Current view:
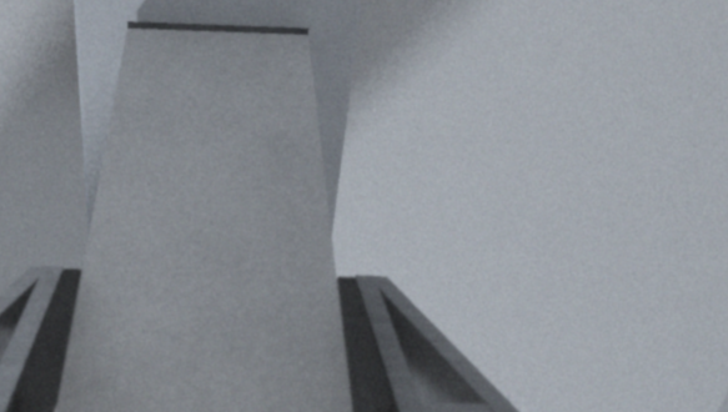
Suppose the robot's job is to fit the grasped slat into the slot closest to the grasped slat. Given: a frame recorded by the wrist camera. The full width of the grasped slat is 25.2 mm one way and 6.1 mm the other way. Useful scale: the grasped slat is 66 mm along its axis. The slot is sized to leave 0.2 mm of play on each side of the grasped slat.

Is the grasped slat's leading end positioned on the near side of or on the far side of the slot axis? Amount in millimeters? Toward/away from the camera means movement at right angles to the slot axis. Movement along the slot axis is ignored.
0.0 mm

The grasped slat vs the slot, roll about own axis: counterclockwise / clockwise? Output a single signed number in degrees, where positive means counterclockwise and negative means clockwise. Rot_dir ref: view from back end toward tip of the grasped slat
0

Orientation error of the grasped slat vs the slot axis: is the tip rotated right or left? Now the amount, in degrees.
0°

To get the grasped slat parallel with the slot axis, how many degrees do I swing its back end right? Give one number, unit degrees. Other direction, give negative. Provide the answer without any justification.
0
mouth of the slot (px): (217, 44)
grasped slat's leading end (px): (217, 49)
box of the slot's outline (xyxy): [127, 21, 308, 67]
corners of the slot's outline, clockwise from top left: (127, 21), (308, 28), (305, 67), (128, 60)
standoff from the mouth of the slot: 1.5 mm
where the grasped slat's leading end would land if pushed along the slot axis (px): (217, 44)
